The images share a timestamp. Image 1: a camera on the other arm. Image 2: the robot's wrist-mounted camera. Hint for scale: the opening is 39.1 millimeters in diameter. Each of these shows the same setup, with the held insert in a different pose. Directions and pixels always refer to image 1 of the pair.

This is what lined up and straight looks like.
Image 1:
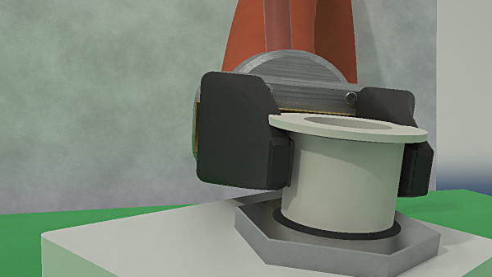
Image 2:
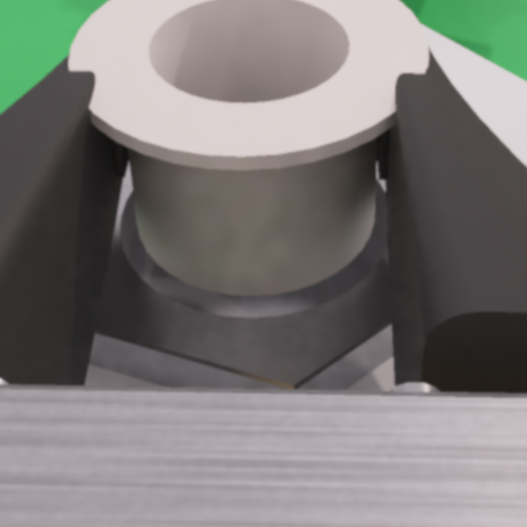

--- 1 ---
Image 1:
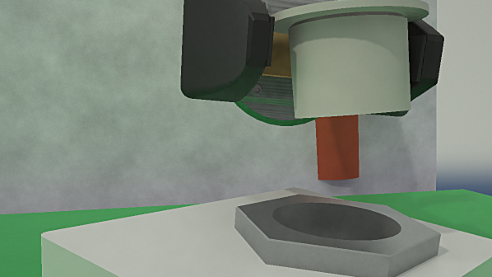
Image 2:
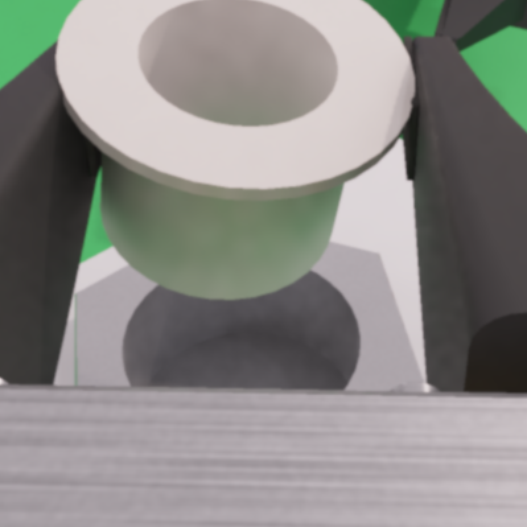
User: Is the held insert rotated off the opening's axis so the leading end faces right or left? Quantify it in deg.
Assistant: Right, 10.2°

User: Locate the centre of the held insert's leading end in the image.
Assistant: [352, 113]

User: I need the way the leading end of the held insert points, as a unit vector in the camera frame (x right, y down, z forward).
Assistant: [0.07, 0.98, 0.17]

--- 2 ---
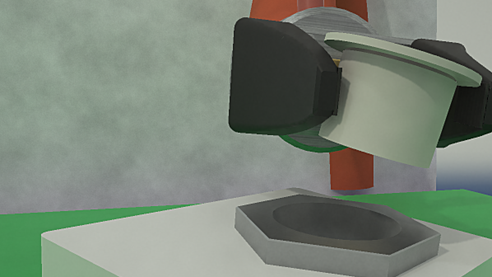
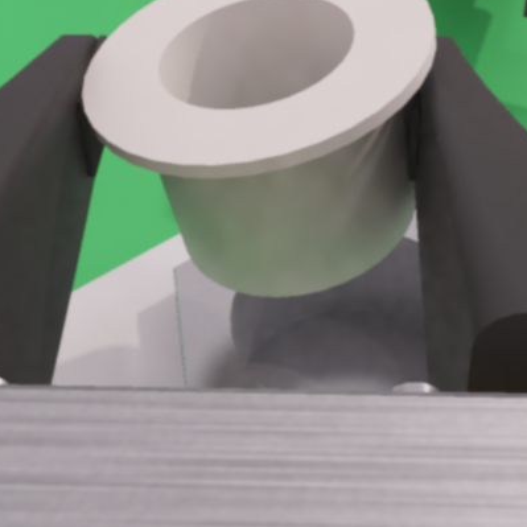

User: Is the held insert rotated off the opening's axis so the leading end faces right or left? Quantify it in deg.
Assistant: Left, 10.1°

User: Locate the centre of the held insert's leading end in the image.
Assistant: [373, 150]

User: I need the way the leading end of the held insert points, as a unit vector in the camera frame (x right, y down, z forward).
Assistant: [-0.28, 0.94, 0.18]
